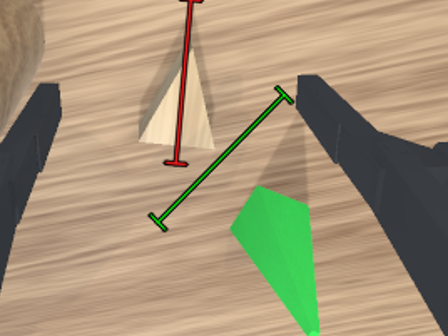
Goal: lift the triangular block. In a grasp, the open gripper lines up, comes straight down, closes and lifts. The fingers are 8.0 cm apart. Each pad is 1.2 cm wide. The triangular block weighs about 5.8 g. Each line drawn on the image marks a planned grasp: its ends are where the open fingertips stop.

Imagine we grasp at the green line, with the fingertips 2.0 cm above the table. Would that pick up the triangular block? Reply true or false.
false
